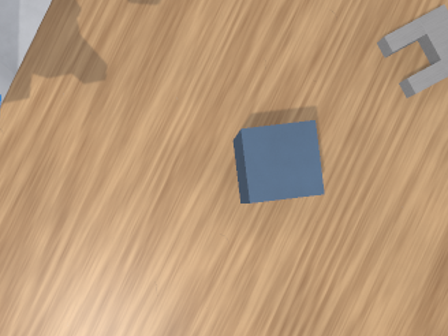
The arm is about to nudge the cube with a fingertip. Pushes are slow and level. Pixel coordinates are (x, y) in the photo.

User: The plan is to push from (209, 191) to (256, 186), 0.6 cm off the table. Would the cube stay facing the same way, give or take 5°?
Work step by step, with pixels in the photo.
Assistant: In the photo, it goes mostly right.
The center of mass is at (275, 165). Projected to the push's height, it's at (270, 167).
The push's line passes below the center of mass.
Pushing right, below the center of mass, turns it counterclockwise.
Answer: No.
